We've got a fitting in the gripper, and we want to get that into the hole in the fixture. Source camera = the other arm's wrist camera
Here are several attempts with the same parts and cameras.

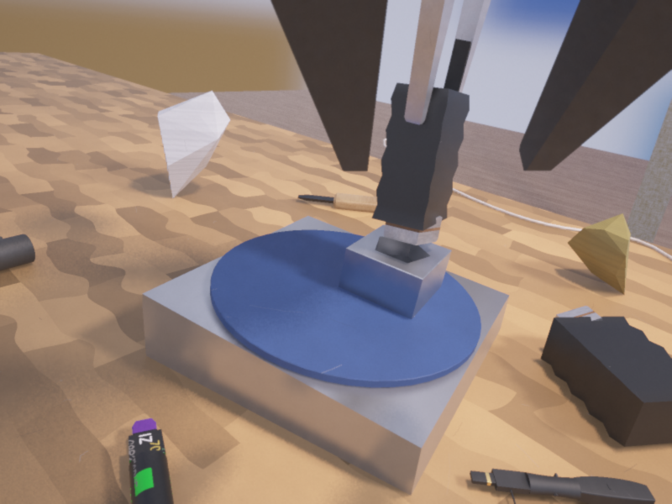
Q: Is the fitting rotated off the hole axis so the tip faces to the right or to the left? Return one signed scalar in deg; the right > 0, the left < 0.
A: 4
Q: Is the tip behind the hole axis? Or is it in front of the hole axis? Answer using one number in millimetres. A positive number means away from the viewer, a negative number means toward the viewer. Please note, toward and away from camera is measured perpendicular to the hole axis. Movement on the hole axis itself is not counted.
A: 6.0
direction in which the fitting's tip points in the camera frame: [-0.13, 0.95, 0.29]
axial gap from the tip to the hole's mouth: 4.2 mm

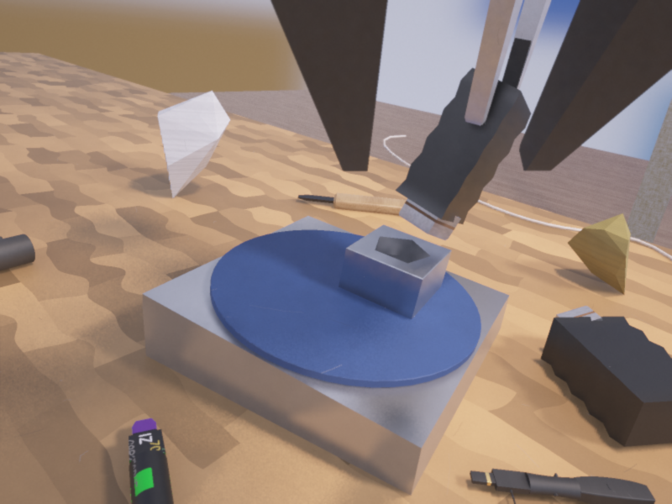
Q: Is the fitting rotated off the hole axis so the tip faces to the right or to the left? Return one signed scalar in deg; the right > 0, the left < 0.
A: -17
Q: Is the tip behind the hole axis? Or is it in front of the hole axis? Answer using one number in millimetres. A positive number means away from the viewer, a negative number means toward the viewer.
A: 3.0
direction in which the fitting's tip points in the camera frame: [-0.49, 0.84, 0.25]
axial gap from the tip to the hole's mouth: 12.6 mm
